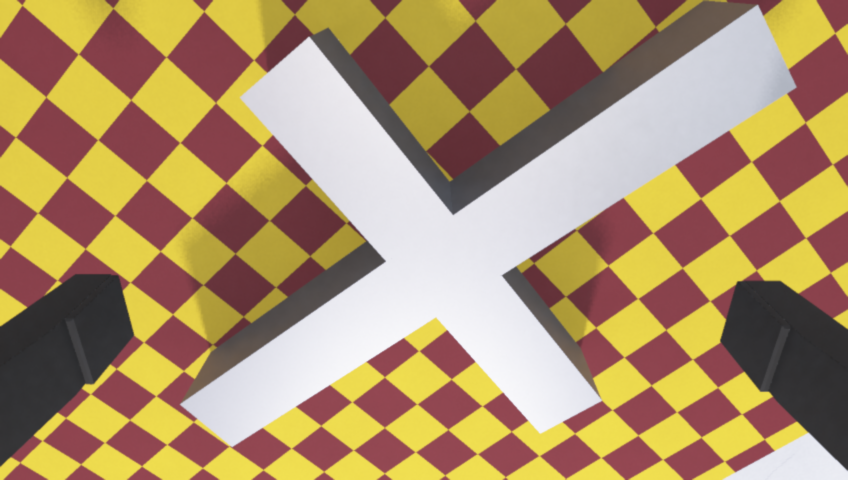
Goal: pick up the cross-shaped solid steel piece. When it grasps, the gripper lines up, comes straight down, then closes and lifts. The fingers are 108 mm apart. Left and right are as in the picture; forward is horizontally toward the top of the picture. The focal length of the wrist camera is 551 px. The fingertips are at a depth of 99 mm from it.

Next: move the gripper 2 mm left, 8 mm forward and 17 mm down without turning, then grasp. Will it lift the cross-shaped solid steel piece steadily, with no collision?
Yes.
